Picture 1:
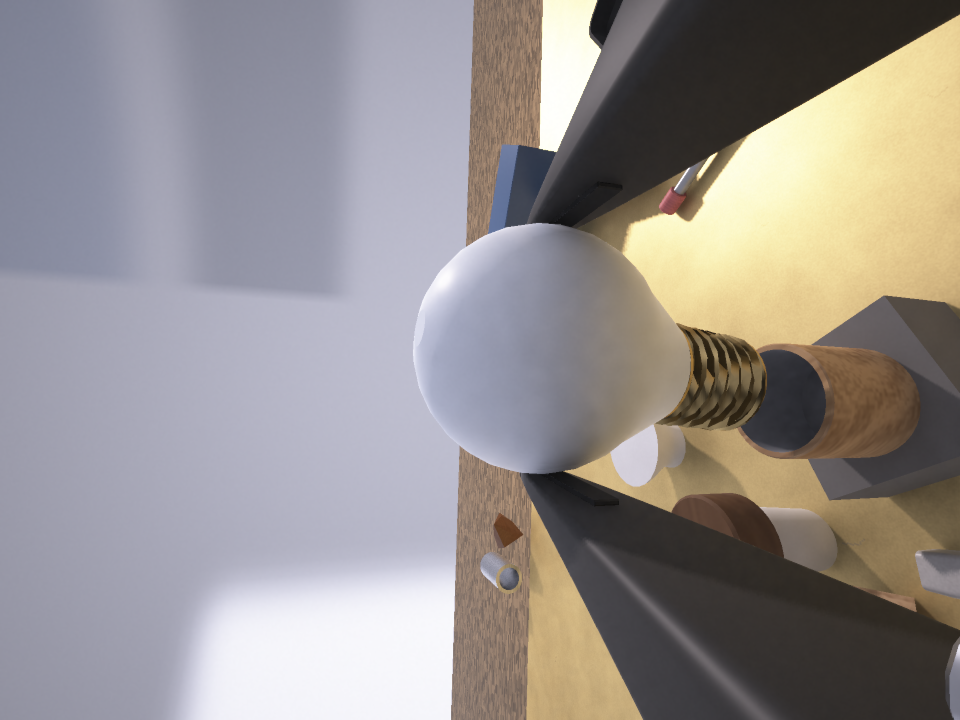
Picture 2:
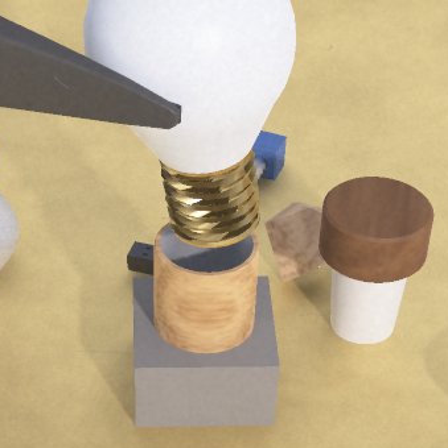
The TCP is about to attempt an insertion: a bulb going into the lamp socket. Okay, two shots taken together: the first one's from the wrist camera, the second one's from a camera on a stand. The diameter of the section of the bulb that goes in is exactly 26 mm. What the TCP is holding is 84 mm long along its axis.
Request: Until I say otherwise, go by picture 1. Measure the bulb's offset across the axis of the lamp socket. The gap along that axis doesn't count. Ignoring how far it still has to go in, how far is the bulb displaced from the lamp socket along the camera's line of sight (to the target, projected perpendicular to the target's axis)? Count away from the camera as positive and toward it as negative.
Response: +4.5 mm

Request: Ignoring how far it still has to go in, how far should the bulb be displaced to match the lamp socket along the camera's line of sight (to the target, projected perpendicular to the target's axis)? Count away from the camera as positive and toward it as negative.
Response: -4.5 mm

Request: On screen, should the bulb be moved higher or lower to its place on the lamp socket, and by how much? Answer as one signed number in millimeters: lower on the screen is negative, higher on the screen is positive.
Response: -3.9 mm

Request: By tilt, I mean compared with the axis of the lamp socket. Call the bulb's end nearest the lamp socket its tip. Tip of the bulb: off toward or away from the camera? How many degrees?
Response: Away, 6.6°

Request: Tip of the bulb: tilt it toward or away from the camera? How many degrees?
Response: Toward, 6.6°

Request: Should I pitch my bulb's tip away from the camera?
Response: No.

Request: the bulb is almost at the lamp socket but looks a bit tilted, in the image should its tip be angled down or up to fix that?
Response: its tip should be angled up.

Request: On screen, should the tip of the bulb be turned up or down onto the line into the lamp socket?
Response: up

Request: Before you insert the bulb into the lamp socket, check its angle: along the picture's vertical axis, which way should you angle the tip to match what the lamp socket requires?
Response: Up
